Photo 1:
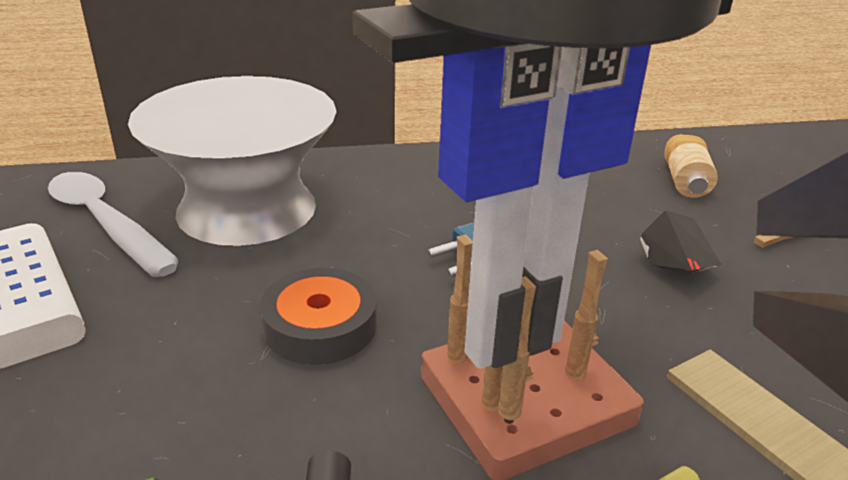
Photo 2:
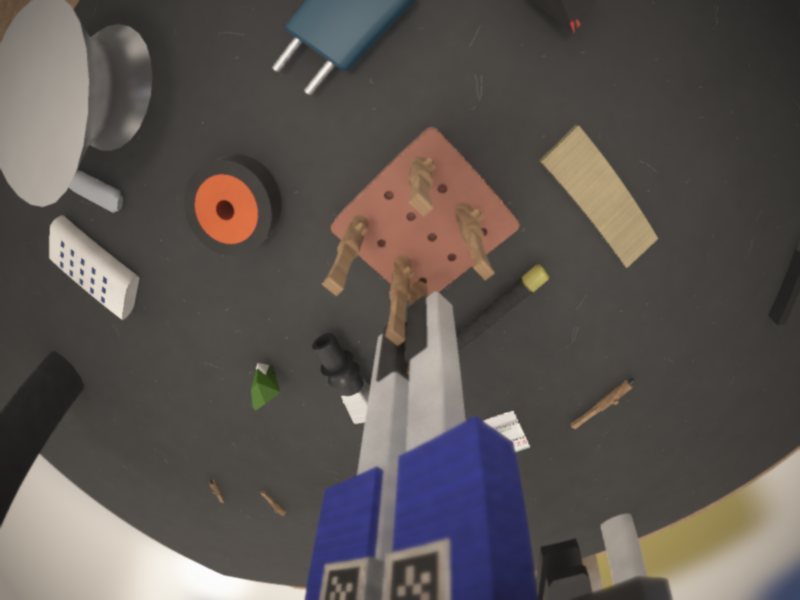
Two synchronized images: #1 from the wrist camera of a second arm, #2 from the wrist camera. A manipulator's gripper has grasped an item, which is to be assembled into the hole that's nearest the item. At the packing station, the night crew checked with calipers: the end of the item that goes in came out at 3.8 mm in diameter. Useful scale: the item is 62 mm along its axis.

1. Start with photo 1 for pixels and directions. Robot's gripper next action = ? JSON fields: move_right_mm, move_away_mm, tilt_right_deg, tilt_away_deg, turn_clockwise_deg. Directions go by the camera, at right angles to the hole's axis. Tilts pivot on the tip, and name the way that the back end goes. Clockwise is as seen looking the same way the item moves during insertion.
{"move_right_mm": 1.6, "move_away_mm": -0.6, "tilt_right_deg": 0, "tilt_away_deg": 0, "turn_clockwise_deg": 0}
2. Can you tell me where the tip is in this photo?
[508, 420]
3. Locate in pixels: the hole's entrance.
[512, 429]
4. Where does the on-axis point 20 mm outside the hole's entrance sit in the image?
[517, 389]
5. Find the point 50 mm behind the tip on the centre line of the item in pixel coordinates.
[522, 312]
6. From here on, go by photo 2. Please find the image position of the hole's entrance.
[422, 281]
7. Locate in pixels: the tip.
[419, 284]
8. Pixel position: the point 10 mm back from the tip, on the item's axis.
[419, 295]
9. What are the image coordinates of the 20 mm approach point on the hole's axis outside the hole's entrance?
[422, 303]
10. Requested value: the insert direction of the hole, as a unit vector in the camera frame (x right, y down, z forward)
[0.05, -0.54, 0.84]
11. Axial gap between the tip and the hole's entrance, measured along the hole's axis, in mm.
3.8 mm
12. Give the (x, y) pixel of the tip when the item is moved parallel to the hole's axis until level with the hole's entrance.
[419, 280]
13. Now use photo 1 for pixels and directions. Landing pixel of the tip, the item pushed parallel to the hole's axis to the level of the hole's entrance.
[507, 427]
